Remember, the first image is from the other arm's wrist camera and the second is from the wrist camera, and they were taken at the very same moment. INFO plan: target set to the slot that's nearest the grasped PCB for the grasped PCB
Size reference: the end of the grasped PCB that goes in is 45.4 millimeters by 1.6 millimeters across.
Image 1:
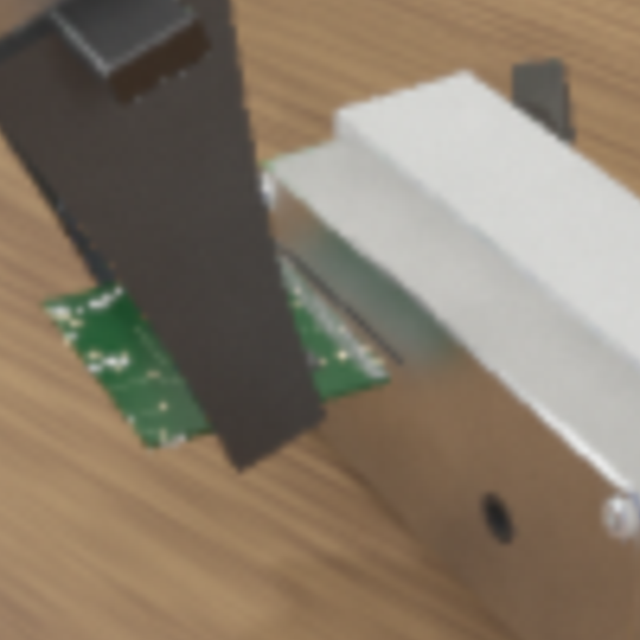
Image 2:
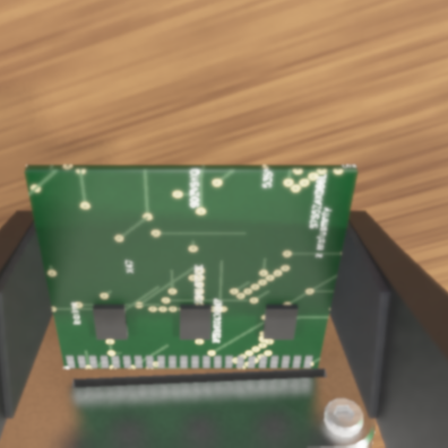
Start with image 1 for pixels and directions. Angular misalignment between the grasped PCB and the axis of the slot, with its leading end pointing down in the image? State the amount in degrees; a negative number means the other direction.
4
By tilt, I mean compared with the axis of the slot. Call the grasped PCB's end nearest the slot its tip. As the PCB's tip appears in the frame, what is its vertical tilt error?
Tip tilted down
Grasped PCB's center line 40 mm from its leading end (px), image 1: x=125, y=364
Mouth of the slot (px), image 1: x=334, y=298
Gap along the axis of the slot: 2 mm
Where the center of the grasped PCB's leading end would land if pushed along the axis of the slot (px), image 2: x=191, y=372
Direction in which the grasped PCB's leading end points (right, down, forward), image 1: [0.88, -0.28, 0.39]
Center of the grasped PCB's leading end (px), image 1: x=328, y=311
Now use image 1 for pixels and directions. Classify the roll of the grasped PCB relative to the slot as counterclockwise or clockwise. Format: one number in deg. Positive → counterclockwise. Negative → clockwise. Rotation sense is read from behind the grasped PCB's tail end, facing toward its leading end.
-1
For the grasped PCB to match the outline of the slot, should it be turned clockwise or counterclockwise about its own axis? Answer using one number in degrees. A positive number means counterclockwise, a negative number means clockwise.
1
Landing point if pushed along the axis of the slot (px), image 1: x=338, y=307
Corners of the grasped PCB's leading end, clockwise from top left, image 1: x=272, y=245, x=391, y=374, x=390, y=382, x=271, y=252
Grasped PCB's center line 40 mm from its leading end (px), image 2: x=191, y=201
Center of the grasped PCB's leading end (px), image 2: x=191, y=365
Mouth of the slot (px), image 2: x=199, y=378
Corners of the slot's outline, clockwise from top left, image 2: x=73, y=378, x=324, y=368, x=326, y=377, x=72, y=387
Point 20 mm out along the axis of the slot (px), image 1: x=238, y=331
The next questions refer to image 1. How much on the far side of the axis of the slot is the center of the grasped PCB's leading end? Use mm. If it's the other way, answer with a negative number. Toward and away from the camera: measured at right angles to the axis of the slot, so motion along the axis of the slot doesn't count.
0
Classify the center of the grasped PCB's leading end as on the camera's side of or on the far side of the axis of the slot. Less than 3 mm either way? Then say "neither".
neither
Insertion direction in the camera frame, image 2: [0.04, 0.80, 0.60]
